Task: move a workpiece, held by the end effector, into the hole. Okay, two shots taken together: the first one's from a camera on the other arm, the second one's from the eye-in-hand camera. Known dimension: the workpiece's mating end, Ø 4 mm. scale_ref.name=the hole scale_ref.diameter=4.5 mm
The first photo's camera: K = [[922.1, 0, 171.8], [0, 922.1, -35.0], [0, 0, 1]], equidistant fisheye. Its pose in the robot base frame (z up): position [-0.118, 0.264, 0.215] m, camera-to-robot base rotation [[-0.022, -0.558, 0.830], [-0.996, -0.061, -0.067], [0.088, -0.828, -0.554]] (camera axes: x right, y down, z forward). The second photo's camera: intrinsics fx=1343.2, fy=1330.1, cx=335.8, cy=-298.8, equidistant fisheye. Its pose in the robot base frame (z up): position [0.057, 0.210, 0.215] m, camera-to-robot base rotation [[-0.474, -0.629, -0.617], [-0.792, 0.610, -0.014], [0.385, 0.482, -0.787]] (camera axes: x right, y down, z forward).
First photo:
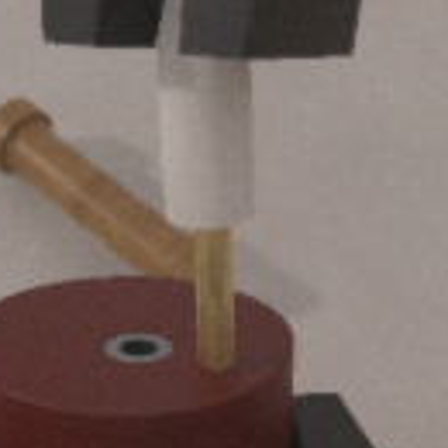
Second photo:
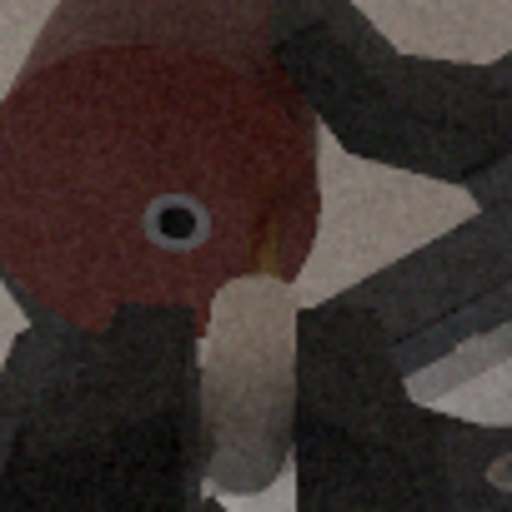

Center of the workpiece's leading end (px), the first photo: [217, 365]
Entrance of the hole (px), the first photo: [138, 348]
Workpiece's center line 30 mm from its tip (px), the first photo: [205, 101]
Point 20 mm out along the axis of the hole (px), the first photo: [136, 182]
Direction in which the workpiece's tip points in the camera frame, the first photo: [0.05, 1.00, 0.06]
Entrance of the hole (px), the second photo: [176, 222]
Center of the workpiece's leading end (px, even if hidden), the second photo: [266, 220]
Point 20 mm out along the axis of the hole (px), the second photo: [160, 314]
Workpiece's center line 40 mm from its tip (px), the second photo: [244, 450]
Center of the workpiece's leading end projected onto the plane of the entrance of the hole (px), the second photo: [266, 219]
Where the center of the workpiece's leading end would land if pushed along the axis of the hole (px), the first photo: [217, 367]
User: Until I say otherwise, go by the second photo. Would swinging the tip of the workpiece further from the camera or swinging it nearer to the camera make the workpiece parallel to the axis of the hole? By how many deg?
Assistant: Further, 3 degrees
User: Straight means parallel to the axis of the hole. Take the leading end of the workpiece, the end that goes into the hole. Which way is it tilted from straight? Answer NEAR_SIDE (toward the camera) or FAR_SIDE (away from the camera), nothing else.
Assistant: NEAR_SIDE
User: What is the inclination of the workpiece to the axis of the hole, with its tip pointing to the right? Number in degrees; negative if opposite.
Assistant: 1
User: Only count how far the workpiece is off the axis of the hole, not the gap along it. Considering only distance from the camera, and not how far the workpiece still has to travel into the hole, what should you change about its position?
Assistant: Move it farther from the camera
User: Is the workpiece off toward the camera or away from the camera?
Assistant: toward the camera
